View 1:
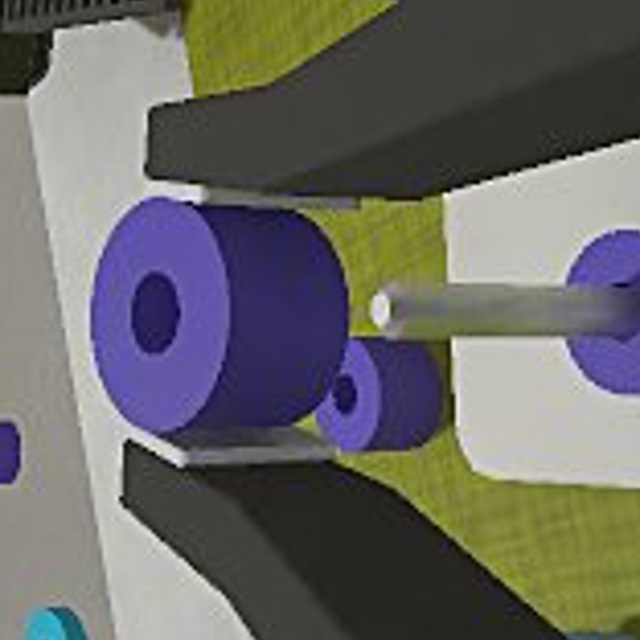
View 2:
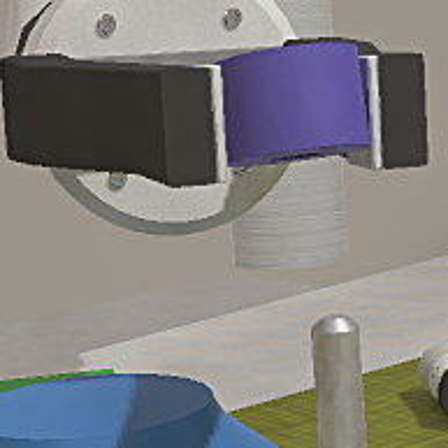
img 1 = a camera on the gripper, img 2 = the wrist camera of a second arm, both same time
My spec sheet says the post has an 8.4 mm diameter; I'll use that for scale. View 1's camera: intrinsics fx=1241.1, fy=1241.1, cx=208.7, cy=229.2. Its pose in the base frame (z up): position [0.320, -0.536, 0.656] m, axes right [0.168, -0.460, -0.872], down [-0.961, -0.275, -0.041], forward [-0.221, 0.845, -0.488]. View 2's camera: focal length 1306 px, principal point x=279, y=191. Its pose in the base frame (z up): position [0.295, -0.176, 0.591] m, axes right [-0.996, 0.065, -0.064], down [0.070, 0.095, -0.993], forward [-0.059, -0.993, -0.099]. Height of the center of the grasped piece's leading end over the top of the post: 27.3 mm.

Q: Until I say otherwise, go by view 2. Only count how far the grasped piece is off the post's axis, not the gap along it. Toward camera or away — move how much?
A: 13.6 mm toward the camera.
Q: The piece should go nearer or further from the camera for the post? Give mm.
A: Nearer, 13.6 mm.
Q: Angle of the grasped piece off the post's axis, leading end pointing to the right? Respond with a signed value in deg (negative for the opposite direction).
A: 4
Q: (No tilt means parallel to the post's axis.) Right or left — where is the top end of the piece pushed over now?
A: It is pushed over to the left.
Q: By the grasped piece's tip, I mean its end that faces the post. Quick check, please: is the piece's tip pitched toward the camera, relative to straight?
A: Yes
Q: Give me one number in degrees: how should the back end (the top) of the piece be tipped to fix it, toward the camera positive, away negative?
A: +8°
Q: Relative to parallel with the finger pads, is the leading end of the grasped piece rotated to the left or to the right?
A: Right
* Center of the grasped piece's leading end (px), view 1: x=274, y=316
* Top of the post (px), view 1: x=380, y=309
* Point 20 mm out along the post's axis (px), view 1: x=262, y=308
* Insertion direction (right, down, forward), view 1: [0.87, 0.04, 0.49]
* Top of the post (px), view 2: x=334, y=316
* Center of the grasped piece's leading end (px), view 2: x=297, y=156
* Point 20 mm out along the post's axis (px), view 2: x=327, y=202
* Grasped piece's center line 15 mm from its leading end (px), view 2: x=285, y=75
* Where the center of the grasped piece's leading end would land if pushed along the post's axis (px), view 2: x=306, y=304
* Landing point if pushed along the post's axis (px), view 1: x=445, y=317
